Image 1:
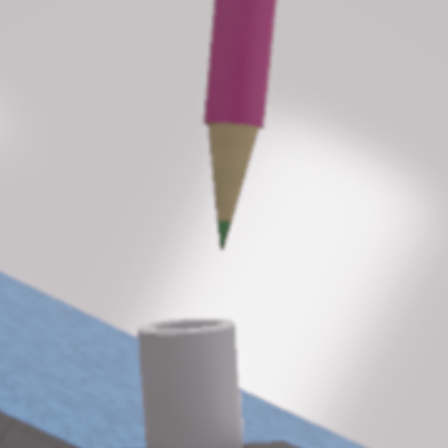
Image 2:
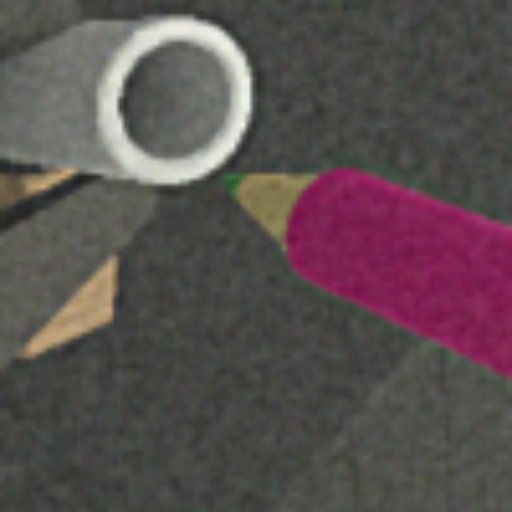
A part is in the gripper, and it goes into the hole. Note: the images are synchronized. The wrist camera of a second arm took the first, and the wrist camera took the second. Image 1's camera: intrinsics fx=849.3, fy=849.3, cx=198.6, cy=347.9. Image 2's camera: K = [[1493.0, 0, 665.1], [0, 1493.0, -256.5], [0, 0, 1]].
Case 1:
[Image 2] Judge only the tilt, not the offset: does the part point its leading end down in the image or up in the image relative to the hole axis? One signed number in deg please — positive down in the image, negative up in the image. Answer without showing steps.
-8
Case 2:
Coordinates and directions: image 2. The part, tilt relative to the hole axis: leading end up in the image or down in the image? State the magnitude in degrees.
Up, 8°
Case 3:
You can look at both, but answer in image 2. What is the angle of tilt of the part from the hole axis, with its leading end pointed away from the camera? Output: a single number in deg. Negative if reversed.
-4
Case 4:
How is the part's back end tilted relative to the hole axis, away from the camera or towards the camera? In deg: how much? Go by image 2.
Away, 4°
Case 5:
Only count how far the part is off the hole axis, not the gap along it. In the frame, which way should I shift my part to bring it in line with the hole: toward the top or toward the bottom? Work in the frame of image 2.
top
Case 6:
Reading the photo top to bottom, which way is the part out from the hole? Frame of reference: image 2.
Toward the bottom
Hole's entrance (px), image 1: (186, 323)
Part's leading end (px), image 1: (221, 250)
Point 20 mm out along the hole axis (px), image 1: (177, 182)
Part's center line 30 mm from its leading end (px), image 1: (243, 24)
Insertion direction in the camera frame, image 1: [0.06, 0.98, 0.16]
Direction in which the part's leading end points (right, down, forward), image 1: [-0.09, 0.98, 0.17]
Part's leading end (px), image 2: (225, 179)
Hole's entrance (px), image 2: (178, 100)
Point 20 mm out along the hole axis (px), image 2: (286, 106)
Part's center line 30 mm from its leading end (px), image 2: (438, 269)
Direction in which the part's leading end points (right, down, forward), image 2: [-0.70, 0.00, 0.72]
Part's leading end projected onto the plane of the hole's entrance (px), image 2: (173, 172)
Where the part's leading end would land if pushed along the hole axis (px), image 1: (225, 323)
